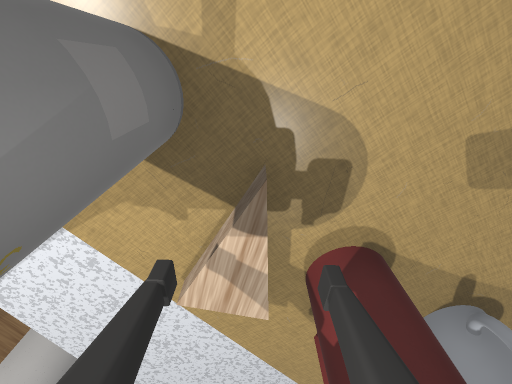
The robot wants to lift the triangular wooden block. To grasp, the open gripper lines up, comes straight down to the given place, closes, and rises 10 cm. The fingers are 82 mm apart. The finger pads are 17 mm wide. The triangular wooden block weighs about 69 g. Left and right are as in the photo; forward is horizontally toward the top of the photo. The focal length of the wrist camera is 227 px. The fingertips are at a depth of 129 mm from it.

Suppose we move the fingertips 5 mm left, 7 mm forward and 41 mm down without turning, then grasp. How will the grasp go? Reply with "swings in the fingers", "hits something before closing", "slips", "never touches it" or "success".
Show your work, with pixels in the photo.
Open fingertips: (184, 219) and (300, 223)
Their height above the table: 9 mm
Way in: clear.
The fingers overlap it by 15 mm from their tips.
Width at the pads: 31 mm
Once gripped, the pads press on it about 15° from head-on.
Weight: about 69 g
Center of mass: (235, 266), 41 mm horizontally from the middle of where it's gripped
The pads can hold that.
Answer: success
